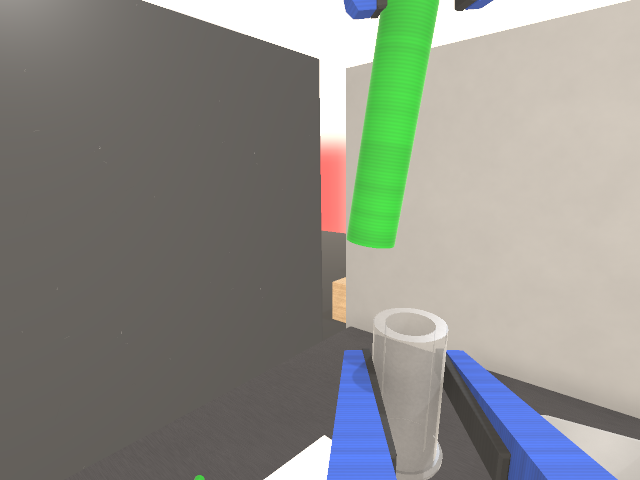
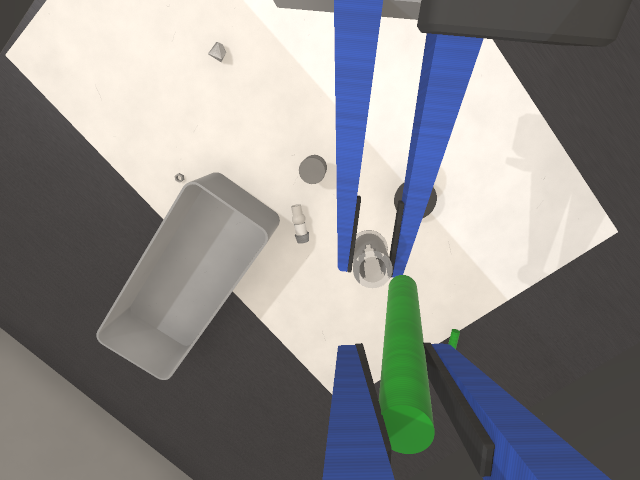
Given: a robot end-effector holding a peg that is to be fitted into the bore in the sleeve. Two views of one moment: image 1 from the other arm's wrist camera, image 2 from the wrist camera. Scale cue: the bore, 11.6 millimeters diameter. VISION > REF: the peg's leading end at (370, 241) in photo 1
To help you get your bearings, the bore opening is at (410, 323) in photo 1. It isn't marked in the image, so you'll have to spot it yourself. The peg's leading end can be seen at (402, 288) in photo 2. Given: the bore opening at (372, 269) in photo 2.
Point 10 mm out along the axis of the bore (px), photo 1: (412, 283)
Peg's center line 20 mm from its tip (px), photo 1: (385, 148)
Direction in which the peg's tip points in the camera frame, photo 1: [-0.13, 0.96, 0.24]
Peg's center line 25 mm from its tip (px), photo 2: (403, 316)
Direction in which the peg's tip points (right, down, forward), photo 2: [0.21, -0.23, 0.95]
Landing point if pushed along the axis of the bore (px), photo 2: (396, 271)
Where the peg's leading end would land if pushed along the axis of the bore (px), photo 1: (367, 324)
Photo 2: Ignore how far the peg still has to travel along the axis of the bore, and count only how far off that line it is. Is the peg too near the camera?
No
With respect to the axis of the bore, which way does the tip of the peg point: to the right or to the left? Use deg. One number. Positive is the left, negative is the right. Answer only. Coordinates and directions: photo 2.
-7
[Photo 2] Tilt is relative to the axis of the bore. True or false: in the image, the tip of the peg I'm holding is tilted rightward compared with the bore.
True
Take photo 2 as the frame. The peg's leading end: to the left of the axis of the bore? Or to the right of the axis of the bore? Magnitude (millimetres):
Right, 9.5 mm
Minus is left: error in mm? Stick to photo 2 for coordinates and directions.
9.5 mm
